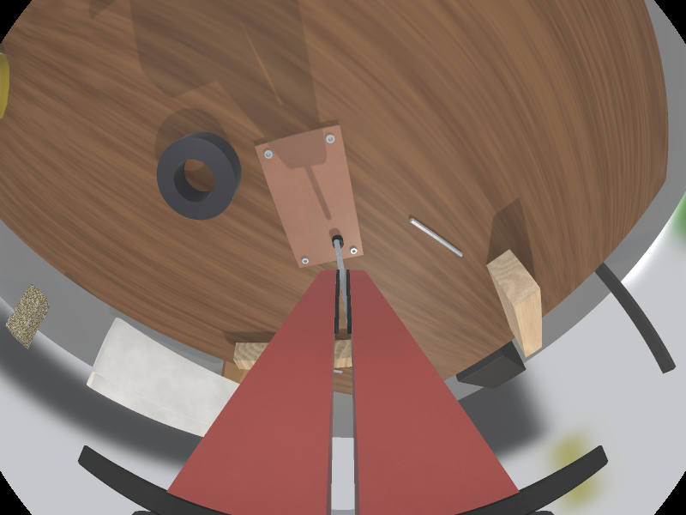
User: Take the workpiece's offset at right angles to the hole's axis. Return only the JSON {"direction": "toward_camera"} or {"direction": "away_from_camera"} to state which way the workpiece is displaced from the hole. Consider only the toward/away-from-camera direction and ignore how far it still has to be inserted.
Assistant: {"direction": "toward_camera"}
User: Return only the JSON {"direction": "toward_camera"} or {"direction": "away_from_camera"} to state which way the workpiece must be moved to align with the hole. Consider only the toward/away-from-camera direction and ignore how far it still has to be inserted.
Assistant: {"direction": "away_from_camera"}
